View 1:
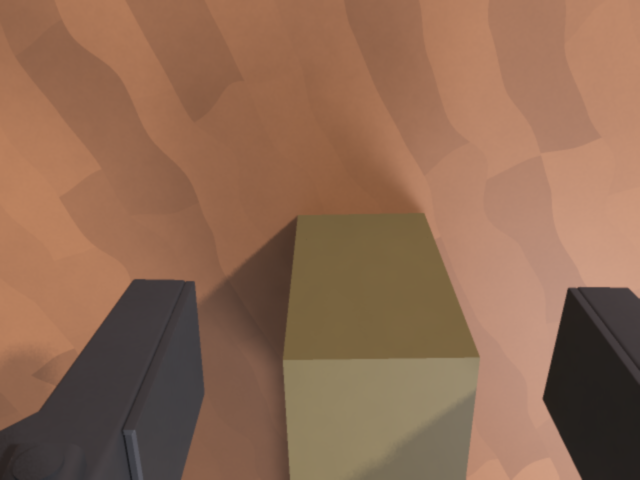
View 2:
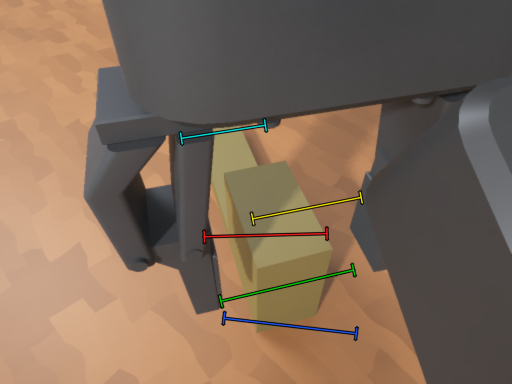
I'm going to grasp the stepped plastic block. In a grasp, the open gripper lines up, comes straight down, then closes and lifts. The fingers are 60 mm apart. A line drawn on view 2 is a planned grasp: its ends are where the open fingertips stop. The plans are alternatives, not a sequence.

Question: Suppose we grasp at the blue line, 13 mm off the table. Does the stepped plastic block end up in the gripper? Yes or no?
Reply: No

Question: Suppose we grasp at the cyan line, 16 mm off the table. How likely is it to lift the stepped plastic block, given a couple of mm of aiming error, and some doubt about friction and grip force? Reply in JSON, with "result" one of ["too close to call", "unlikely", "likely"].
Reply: {"result": "unlikely"}

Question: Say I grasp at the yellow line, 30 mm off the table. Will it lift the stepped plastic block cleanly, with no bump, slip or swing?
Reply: No
